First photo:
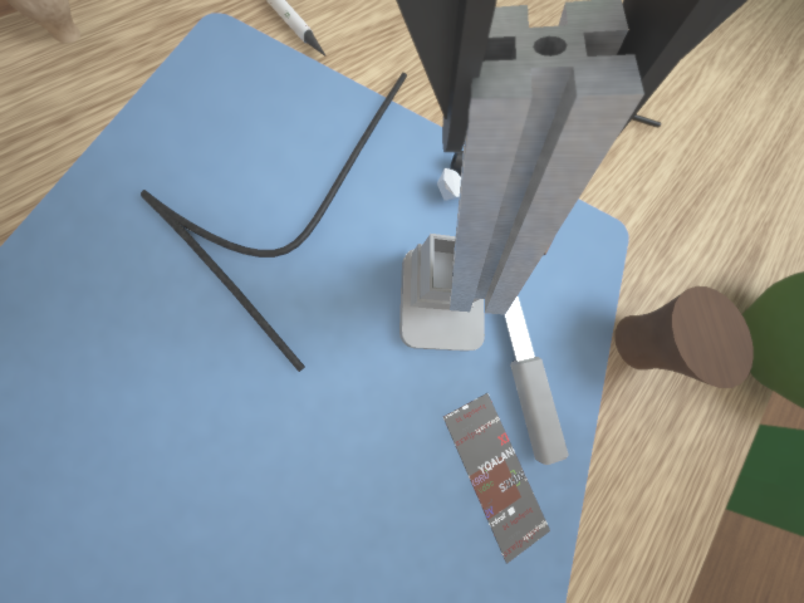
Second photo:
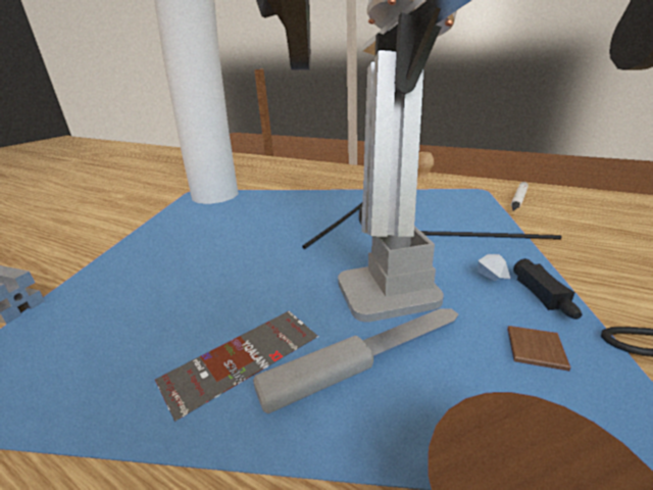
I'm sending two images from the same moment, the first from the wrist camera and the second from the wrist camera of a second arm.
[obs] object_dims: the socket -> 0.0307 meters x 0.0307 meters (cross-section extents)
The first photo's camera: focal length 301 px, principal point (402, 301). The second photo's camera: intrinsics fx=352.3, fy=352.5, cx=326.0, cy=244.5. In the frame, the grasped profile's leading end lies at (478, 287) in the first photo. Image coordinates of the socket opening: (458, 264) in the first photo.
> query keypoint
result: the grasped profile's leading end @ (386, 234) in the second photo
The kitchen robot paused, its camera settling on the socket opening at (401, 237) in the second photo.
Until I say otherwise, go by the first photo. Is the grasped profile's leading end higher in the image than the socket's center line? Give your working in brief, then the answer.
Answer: Tip at (478, 287), socket at (458, 264)
Gap along the axis ≈ 8.9 mm
Pushed straight in, it lands at (471, 291)
Its miss has a component of 26.3 px toward the bottom of the picture
Scale that way ≈ 1.6 px/mm
Offset = 26.3 / 1.6 = 16.4 mm
=> No
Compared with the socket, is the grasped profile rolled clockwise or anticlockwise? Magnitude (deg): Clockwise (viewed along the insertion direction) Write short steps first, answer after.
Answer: Across its tip, its midline runs from (451, 286) to (505, 289)
Matched to the socket, that would run from (451, 288) to (505, 287)
So it's rolled about 6° clockwise
=> 6 deg clockwise
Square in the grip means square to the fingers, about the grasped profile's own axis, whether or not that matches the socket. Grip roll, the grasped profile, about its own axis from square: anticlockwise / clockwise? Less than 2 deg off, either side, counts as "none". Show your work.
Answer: Across its tip, its midline runs from (451, 286) to (505, 289)
Square in the fingers, that would run from (451, 288) to (505, 286)
So it's rolled about 7° clockwise
=> Clockwise
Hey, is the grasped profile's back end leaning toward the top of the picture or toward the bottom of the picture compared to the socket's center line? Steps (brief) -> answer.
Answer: Tip at (478, 287)
50 mm back along its center line: (492, 237)
If it were straight, that would be at (534, 255)
The difference has a component of 17.8 px toward the top of the picture
At about 2.28 px/mm, that's 17.8 / 2.28 = 7.8 mm
Its back end leans asin(7.8 / 50) = 9° that way, so its tip points toward the bottom of the picture
=> Up
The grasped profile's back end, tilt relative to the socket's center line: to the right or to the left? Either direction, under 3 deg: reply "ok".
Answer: Left
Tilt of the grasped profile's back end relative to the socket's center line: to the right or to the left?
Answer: Left
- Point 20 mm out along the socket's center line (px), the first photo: (473, 252)
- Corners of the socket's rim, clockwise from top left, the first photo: (434, 237), (481, 243), (482, 291), (434, 286)
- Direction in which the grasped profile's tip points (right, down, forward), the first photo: [0.11, 0.37, 0.92]
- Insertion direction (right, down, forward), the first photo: [-0.22, 0.22, 0.95]
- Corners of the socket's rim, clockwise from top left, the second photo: (376, 231), (411, 226), (429, 243), (390, 249)
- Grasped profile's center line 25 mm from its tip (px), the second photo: (387, 199)
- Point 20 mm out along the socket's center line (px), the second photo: (403, 213)
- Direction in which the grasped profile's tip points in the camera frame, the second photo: [-0.03, 0.99, 0.13]
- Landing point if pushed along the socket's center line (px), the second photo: (385, 244)
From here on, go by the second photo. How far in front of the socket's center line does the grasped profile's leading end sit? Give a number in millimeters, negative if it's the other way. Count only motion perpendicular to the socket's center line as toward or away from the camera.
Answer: +13.8
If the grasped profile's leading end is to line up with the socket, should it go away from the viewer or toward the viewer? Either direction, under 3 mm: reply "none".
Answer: Away
